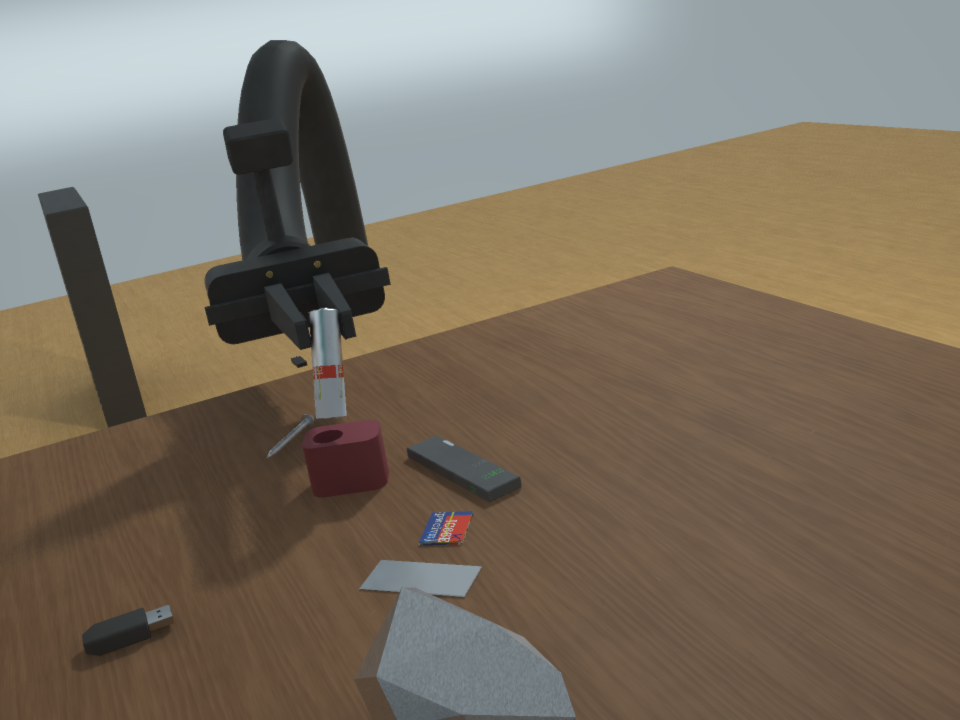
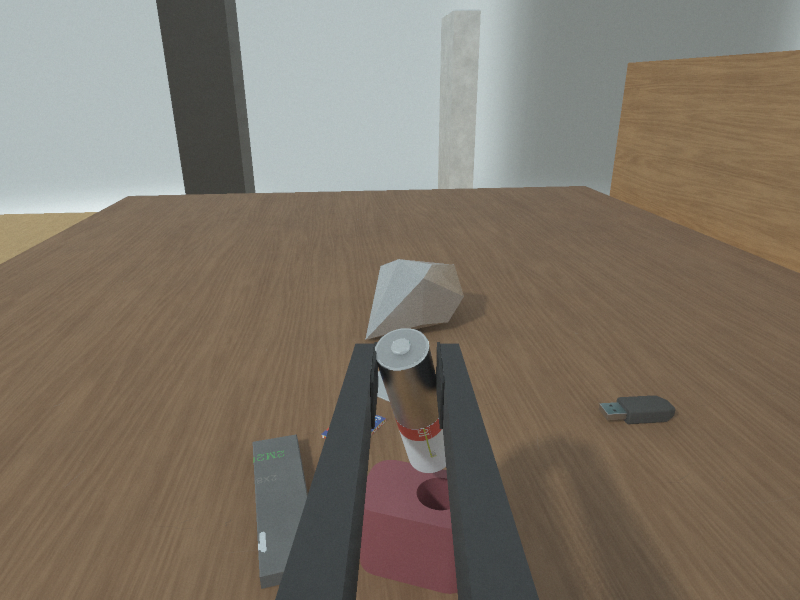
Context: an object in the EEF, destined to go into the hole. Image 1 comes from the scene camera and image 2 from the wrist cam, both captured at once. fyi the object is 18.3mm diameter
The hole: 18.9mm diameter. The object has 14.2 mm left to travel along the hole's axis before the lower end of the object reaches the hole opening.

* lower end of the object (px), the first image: (331, 417)
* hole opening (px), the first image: (327, 436)
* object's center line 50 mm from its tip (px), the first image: (325, 335)
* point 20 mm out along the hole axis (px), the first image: (321, 406)
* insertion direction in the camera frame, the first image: [0.14, 0.93, 0.33]
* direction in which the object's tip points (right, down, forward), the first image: [0.08, 0.99, -0.06]
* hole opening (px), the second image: (439, 493)
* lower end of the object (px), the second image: (430, 453)
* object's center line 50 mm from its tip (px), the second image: (409, 376)
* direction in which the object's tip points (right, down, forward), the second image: [0.18, 0.72, 0.67]
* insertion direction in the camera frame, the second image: [0.00, 0.93, 0.37]
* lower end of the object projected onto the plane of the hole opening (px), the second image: (429, 481)
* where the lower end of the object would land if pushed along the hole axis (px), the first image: (335, 439)
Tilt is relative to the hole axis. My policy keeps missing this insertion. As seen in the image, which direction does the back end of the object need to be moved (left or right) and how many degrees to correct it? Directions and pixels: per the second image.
Right, 9 degrees
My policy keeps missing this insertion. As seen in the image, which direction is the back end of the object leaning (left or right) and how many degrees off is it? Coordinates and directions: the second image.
Left, 9 degrees
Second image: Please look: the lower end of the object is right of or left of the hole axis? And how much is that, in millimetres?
left, 4.2 mm
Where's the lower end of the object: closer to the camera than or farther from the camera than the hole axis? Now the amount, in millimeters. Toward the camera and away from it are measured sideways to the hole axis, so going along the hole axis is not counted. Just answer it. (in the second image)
farther, 7.1 mm
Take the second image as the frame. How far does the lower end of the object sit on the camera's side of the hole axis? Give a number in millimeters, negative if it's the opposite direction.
-7.1
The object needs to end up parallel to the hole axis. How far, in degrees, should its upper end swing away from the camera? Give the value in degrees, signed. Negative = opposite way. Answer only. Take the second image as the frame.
+22
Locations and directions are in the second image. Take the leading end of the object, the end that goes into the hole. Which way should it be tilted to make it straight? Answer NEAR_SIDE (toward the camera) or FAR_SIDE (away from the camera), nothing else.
NEAR_SIDE
